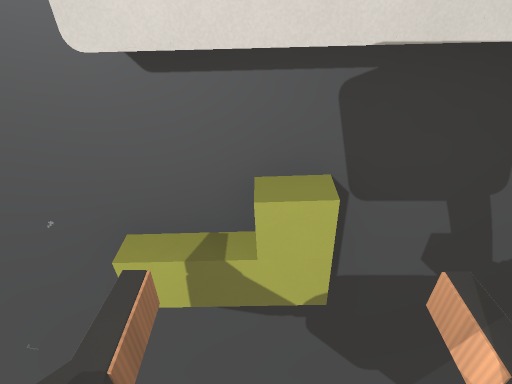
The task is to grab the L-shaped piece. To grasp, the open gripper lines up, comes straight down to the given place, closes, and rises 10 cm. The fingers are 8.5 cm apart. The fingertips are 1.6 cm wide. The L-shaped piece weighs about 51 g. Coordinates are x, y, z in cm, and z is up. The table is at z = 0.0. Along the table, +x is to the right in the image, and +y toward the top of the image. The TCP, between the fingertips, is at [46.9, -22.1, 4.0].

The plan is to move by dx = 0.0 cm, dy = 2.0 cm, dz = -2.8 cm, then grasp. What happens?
It's held firmly, and lifts cleanly.

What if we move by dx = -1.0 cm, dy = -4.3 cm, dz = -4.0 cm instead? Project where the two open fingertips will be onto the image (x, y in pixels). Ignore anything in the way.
[173, 278] and [346, 279]

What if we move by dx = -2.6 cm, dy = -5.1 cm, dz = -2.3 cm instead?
[132, 318] and [316, 320]

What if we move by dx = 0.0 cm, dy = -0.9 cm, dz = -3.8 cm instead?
[184, 228] and [385, 229]

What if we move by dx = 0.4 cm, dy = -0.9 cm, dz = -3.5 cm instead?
[192, 232] and [396, 232]
